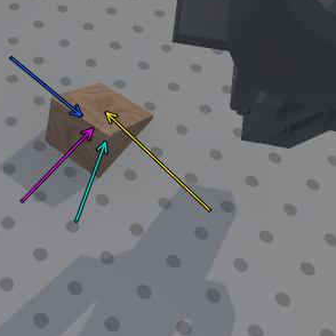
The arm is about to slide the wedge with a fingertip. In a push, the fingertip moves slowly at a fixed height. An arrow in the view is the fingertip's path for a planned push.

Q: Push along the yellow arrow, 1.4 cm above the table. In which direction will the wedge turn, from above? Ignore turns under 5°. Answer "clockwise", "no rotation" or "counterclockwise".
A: counterclockwise
